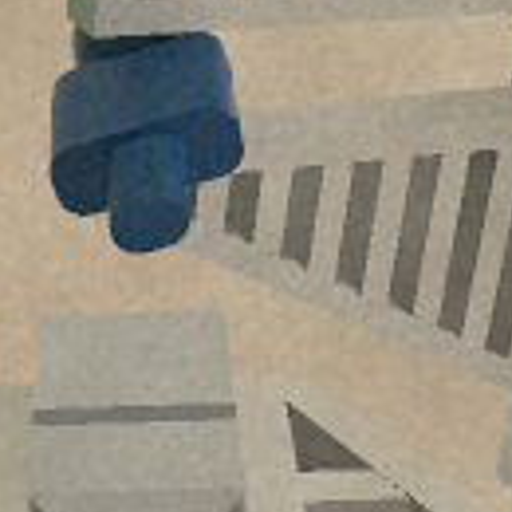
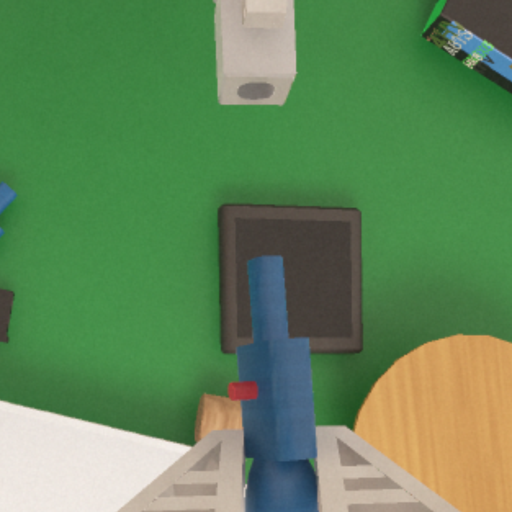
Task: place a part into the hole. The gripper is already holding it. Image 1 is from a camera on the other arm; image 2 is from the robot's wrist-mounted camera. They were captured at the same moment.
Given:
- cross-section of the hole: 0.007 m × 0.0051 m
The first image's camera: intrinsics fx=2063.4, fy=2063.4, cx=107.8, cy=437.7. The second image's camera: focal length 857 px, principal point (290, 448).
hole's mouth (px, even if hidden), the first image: (133, 377)
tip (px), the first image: (150, 226)
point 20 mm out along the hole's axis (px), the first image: (129, 247)
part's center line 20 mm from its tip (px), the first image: (144, 120)
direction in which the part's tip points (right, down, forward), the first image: [0.01, 0.53, -0.85]
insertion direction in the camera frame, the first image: [0.00, 0.50, -0.87]
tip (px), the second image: (264, 259)
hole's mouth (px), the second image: (255, 91)
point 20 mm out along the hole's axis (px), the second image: (261, 236)
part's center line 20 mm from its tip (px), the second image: (275, 402)
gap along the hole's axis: 23 mm
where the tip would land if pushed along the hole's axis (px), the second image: (257, 87)
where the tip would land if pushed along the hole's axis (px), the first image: (158, 375)
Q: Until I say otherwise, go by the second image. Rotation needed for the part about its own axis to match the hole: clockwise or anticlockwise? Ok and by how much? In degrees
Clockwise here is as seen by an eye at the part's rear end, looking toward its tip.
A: 16° anticlockwise
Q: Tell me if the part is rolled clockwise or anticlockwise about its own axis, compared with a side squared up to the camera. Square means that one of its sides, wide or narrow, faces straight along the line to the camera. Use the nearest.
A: clockwise
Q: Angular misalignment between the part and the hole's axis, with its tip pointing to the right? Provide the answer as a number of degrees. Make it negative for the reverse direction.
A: -2
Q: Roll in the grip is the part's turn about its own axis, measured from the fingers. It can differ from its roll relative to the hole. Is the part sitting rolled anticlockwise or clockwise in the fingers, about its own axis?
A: clockwise
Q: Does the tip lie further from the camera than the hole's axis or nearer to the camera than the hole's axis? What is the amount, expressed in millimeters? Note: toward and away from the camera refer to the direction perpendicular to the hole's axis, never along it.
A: 2 mm nearer
